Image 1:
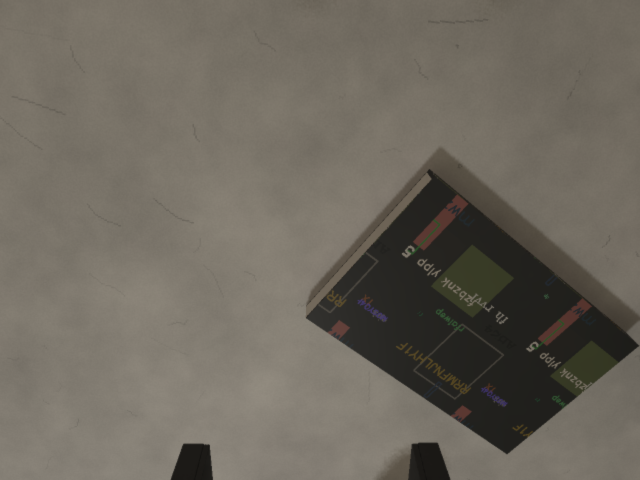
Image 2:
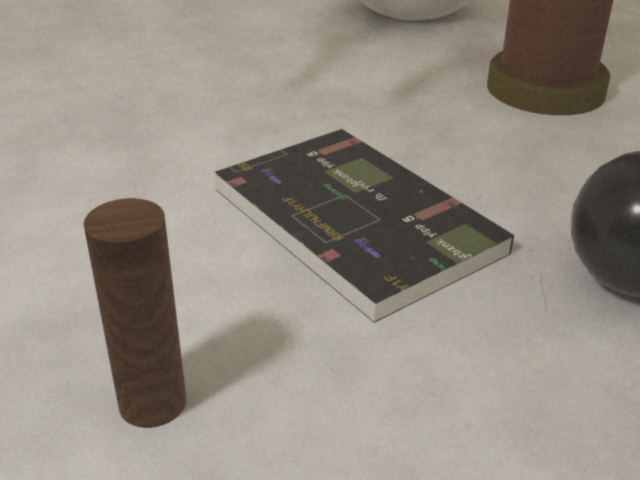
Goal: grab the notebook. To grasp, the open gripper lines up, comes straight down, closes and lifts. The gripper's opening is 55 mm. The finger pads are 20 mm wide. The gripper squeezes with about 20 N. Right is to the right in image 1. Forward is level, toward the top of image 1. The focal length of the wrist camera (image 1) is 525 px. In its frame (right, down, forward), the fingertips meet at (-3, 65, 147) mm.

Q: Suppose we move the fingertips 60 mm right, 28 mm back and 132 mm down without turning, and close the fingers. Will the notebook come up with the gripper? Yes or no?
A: No
